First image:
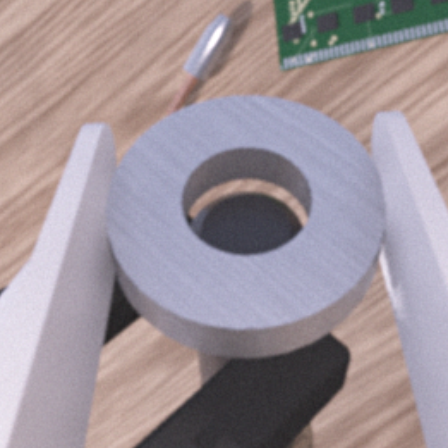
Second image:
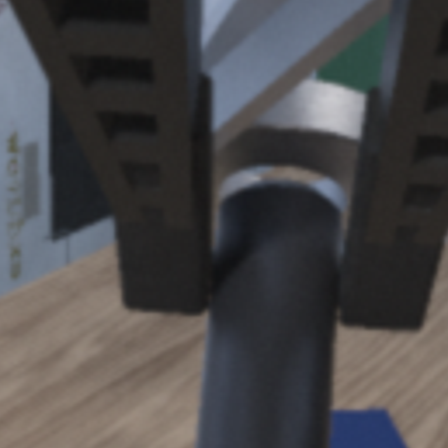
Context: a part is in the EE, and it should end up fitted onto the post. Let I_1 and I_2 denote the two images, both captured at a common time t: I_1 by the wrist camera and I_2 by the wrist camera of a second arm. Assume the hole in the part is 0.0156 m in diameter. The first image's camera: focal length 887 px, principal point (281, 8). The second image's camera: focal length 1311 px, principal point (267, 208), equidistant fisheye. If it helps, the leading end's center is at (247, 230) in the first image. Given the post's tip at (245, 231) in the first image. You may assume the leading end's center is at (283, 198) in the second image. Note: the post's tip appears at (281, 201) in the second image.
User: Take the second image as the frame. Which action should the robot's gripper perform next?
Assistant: It's lined up and straight, so guide it straight on.
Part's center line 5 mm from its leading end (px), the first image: (247, 206)
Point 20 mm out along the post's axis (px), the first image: (243, 124)
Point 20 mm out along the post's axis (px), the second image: (291, 64)
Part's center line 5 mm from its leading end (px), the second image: (286, 163)
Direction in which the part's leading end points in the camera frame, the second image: [-0.08, 0.88, -0.47]
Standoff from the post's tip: 0 mm
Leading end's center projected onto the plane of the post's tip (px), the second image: (282, 201)
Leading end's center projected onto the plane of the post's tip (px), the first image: (247, 232)
